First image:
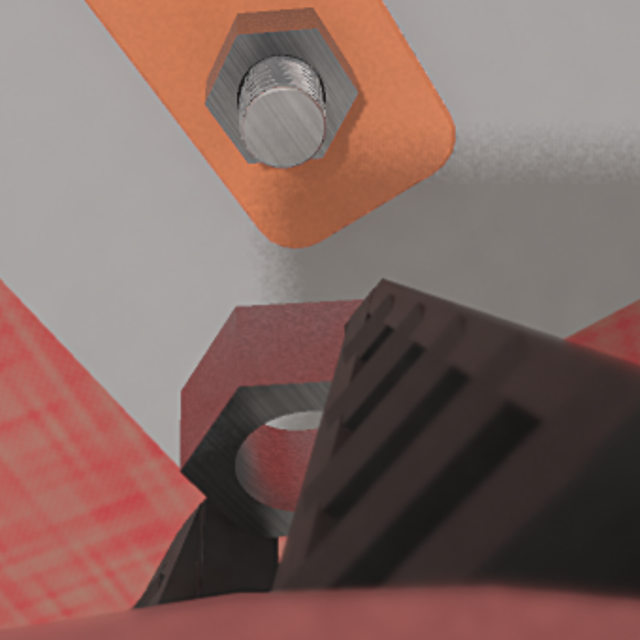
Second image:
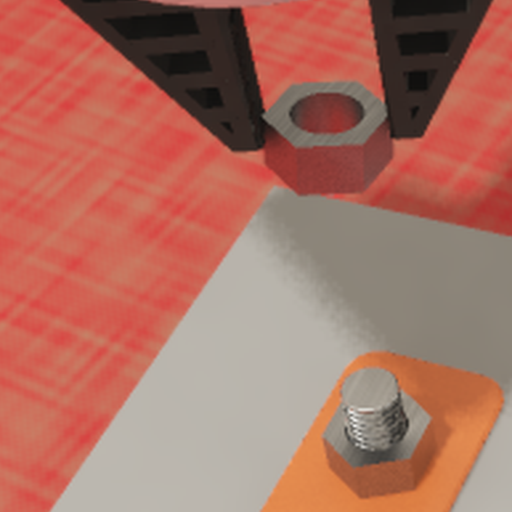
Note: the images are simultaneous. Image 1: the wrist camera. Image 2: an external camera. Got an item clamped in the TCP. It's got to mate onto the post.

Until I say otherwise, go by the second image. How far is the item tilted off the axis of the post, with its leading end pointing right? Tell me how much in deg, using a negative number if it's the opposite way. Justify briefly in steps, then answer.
Leading end at [329, 162]
10 mm back along its center line: [327, 114]
If it were straight, that would be at [320, 117]
The difference has a component of 7.2 px right
At about 5.94 px/mm, that's 7.2 / 5.94 = 1.2 mm
Its rear end leans asin(1.2 / 10) = 7° that way, so its leading end points left
Answer: -7

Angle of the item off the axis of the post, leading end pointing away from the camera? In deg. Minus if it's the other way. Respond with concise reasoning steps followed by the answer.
If it were straight, the item would be seen about 50° from end-on
It's seen about 54° from end-on
Its rear end leans 54 - 50 = 4° away from the camera, so its leading end points towards the camera
Answer: -4
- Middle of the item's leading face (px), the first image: [301, 382]
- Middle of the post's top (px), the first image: [283, 129]
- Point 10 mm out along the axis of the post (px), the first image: [286, 159]
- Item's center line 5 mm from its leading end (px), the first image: [305, 420]
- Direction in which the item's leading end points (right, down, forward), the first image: [-0.04, -0.69, 0.72]
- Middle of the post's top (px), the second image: [369, 387]
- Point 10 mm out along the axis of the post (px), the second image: [362, 353]
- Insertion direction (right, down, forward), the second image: [0.10, 0.71, 0.70]
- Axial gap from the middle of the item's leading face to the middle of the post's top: 58.4 mm
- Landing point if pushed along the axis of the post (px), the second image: [372, 387]
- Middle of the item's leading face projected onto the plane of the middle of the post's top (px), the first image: [281, 134]

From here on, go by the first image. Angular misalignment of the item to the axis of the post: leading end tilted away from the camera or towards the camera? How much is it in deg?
Towards, 8°

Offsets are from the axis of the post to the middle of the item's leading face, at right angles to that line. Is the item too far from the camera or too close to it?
Too far from the camera, by 0.6 mm.
